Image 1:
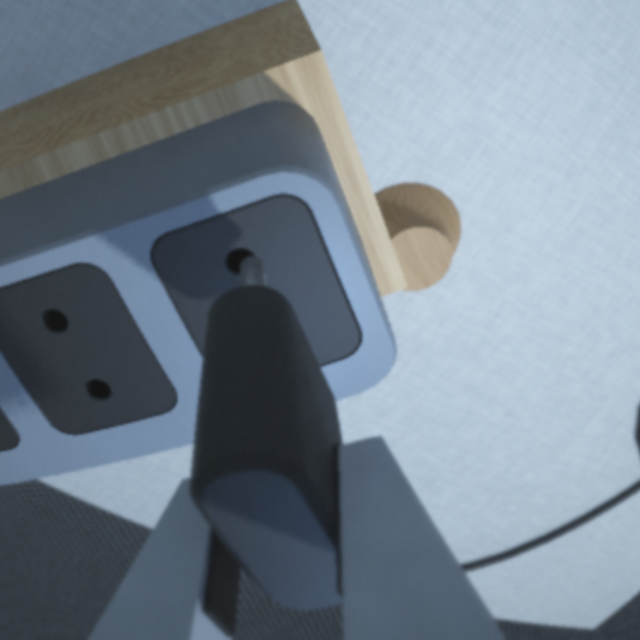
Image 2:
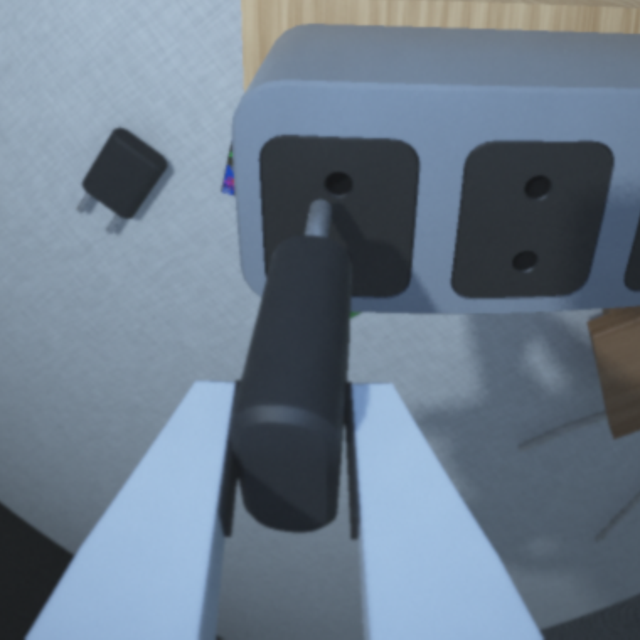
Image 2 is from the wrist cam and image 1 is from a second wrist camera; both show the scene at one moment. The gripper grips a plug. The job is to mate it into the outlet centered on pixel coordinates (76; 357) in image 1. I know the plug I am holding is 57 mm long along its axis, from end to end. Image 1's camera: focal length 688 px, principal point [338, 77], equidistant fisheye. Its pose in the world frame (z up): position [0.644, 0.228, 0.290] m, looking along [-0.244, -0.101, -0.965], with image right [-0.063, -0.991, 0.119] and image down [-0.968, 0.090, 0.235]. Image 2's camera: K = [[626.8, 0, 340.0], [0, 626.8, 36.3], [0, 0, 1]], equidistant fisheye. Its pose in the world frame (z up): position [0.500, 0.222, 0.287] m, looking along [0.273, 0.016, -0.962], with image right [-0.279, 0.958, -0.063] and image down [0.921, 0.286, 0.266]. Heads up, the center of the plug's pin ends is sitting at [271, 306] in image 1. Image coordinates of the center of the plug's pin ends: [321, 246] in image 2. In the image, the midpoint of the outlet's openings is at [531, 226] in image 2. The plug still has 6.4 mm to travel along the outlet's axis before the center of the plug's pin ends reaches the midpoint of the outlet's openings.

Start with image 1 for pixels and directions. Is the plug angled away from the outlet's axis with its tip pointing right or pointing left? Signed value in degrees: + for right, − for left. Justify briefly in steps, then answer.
Tip at [271, 306]
50 mm back along its center line: [281, 506]
If it were straight, that would be at [287, 511]
The difference has a component of 7.0 px left
At about 7.86 px/mm, that's 7.0 / 7.86 = 0.9 mm
Its rear end leans asin(0.9 / 50) = 1° that way, so its tip points right
Answer: +1
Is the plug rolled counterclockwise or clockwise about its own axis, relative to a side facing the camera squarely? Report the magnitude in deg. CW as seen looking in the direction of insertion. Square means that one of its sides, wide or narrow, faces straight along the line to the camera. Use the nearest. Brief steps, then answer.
Across its tip, its midline runs from [261, 310] to [282, 303]
Square to the camera, that would run from [260, 307] to [283, 306]
So it's rolled about 20° counterclockwise
Answer: counterclockwise, 20 degrees
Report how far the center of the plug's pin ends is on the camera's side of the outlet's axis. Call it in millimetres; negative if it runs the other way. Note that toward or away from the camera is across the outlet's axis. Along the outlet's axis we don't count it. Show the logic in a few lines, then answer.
Image 1: tip at [271, 306], outlet at [76, 357]
Image 2: tip at [321, 246], outlet at [531, 226]
Let g be the gap along the axis, d the offset away from image 1's camera, and s the offset to the right in image 1
s ≈ 36.3 mm
In image 1 it looks -20.9 mm out along the axis: 0.64 g + 0.76 d - 0.15 s = -20.9
In image 2 it looks -10.8 mm out along the axis: 0.58 g - 0.42 d - 0.7 s = -10.8
Solving: g = 6.5 mm, d = -25.8 mm
Answer: +25.8
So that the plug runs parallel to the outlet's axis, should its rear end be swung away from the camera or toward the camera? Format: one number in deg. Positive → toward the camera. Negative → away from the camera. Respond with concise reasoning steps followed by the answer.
If it were straight, the plug would be seen about 33° from end-on
It's seen about 31° from end-on
Its rear end leans 33 - 31 = 2° toward the camera, so its tip points away from the camera
Answer: -2
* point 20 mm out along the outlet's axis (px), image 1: [55, 418]
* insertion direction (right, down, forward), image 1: [-0.12, -0.24, 0.96]
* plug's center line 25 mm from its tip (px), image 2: [309, 329]
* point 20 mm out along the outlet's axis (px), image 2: [552, 282]
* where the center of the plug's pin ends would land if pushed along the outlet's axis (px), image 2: [323, 229]
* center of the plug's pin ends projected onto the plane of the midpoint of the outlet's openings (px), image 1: [270, 289]
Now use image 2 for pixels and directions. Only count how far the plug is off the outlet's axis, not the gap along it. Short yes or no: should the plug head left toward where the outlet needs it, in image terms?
No
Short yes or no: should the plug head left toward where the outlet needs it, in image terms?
No
